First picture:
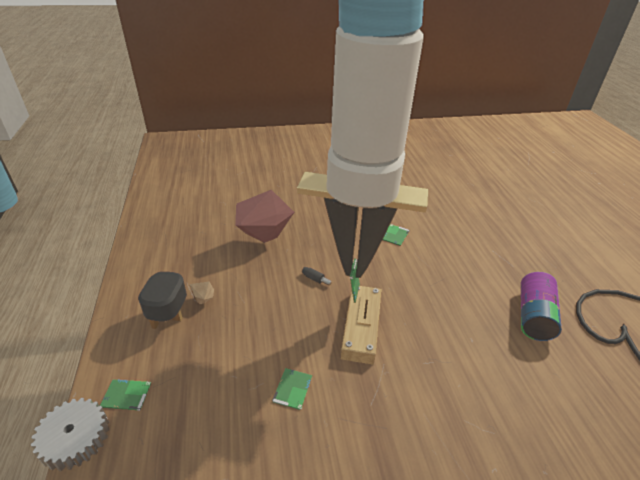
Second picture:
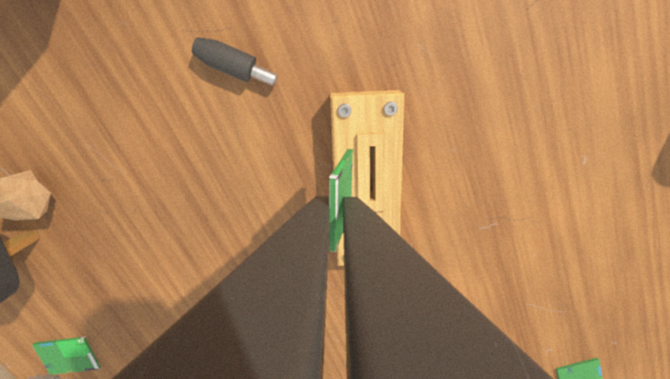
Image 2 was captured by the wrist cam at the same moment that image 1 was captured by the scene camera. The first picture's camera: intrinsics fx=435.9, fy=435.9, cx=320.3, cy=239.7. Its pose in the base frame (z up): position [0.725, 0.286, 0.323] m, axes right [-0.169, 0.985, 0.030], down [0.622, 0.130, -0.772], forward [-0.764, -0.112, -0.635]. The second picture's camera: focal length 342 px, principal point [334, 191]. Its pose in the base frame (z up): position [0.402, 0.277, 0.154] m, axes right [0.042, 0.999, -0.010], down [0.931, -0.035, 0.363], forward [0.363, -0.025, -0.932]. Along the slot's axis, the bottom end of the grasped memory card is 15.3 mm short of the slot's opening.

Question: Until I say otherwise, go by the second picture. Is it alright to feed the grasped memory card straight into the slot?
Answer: Not yet. Tilt the grasped memory card's tail end 10.4° right, pivoting on its leading end. Roll it 2.8° counterclockwise, as seen from its tail end. Move the grasped memory card 9 mm right and 5 mm away from the camera. Then guide it straight in.
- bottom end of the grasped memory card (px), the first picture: [356, 293]
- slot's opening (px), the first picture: [365, 309]
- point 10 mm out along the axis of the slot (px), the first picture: [366, 301]
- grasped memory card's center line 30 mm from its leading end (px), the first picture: [353, 269]
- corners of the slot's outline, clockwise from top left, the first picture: [365, 299], [368, 299], [366, 319], [363, 318]
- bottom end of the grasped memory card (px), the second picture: [349, 179]
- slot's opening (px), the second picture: [372, 174]
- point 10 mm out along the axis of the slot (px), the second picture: [374, 182]
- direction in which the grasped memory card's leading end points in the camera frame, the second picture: [0.19, -0.36, 0.91]
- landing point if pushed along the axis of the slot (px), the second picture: [348, 167]
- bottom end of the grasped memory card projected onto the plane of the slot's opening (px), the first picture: [355, 304]
